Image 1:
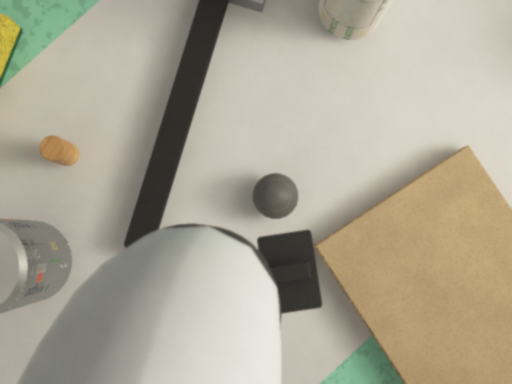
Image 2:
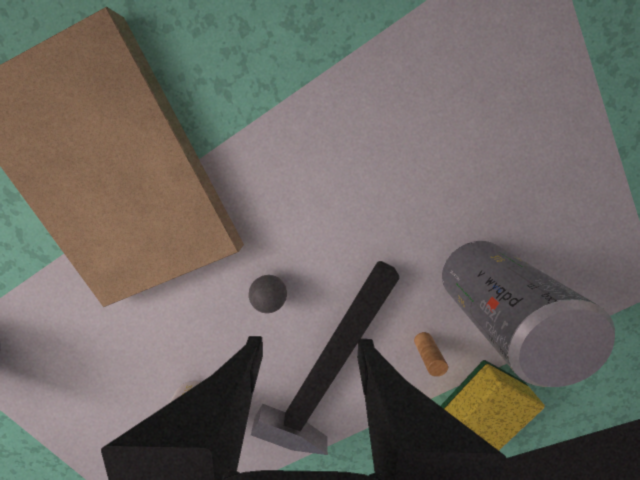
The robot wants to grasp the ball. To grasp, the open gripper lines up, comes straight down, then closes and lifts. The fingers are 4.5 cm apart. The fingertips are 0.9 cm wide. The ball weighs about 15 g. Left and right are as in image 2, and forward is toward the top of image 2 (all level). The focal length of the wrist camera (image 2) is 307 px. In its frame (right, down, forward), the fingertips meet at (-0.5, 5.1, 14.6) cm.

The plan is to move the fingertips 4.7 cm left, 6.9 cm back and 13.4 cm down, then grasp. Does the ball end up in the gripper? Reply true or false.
false

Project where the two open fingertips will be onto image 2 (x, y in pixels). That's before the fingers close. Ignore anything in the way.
(242, 317) and (289, 318)
